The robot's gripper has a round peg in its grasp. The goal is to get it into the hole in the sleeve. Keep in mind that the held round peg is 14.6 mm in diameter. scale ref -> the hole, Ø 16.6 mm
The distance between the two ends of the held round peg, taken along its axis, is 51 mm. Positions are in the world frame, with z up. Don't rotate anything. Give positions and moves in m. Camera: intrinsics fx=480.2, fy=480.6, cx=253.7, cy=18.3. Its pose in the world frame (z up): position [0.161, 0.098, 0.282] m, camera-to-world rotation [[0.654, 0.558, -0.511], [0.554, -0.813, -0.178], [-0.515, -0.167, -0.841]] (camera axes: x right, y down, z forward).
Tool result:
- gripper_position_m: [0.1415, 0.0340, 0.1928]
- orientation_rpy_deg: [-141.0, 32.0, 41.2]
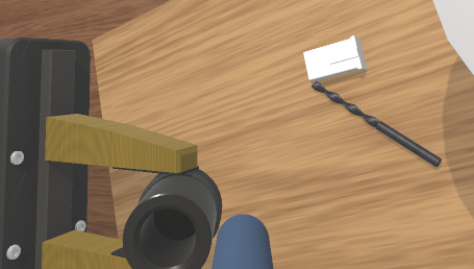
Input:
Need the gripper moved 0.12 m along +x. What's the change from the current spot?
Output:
[0.1200, 0.0000, 0.0000]
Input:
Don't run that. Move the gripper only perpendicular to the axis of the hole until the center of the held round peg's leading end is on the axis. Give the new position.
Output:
[0.1283, 0.0204, 0.2044]
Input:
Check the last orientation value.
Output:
[-141.0, 32.0, 41.2]
